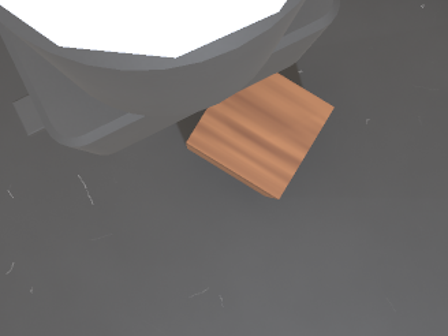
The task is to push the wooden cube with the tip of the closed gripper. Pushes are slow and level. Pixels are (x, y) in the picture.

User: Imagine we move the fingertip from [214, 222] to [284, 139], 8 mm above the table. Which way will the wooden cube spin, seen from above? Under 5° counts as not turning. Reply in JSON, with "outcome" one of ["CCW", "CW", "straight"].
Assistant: {"outcome": "CCW"}
